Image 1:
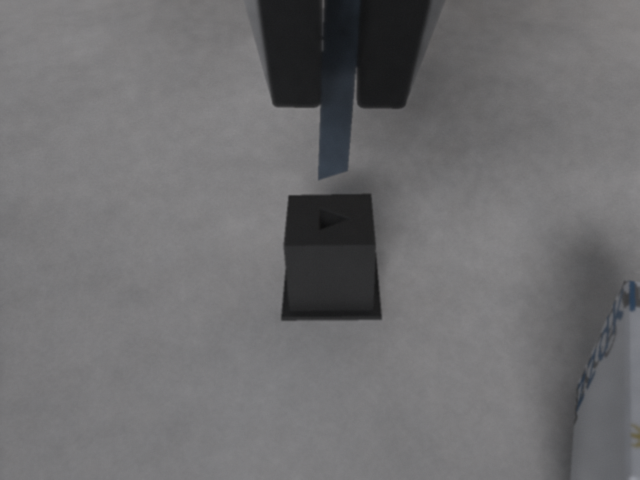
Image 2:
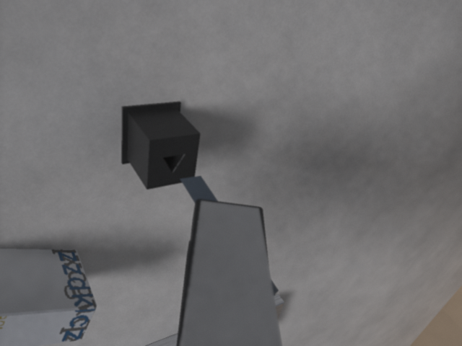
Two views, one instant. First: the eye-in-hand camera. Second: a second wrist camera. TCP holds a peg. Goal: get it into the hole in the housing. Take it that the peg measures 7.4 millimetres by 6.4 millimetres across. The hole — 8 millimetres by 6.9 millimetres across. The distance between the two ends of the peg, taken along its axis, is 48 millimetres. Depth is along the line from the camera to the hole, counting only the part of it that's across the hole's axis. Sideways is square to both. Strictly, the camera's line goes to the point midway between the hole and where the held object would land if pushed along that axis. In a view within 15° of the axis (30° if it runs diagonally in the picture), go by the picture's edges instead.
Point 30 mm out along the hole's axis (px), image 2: (213, 213)
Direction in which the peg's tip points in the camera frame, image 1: [-0.03, 0.73, 0.68]
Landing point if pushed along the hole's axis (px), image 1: (329, 218)

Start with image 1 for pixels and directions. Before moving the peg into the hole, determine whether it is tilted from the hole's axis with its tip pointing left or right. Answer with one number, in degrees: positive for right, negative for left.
-4

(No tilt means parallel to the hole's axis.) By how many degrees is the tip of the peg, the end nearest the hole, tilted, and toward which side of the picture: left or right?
4° to the left

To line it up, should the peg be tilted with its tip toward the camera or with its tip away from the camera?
Tilt it 2° with its tip toward the camera.
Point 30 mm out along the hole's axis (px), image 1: (326, 98)
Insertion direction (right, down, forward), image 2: [-0.50, -0.54, 0.68]
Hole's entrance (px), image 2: (173, 161)
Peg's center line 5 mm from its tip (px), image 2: (195, 191)
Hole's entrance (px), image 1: (329, 218)
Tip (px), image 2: (189, 182)
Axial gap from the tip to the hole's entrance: 13.2 mm
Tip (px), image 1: (328, 170)
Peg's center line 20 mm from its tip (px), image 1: (332, 85)
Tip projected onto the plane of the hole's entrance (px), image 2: (173, 161)
